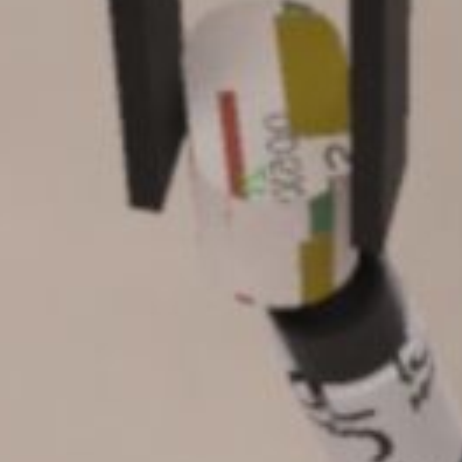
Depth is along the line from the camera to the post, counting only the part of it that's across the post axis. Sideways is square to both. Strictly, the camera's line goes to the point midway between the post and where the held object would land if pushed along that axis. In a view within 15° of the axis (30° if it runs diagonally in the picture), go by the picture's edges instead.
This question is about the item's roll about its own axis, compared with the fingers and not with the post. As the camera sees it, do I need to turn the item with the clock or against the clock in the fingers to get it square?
with
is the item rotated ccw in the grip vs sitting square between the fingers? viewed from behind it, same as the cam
yes
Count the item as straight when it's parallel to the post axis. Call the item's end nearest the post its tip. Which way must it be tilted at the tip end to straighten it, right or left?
right
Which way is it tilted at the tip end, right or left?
left
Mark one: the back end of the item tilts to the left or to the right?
right
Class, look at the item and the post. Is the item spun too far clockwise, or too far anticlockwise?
clockwise
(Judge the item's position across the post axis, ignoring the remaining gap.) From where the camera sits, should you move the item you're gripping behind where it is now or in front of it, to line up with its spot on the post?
In front
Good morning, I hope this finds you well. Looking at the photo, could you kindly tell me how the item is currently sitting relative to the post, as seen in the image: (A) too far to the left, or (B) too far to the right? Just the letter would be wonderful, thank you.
A
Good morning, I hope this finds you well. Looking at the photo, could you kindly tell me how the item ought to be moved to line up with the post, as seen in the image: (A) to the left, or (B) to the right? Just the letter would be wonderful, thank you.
B
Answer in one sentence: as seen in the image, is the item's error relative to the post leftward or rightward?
Its error is leftward.
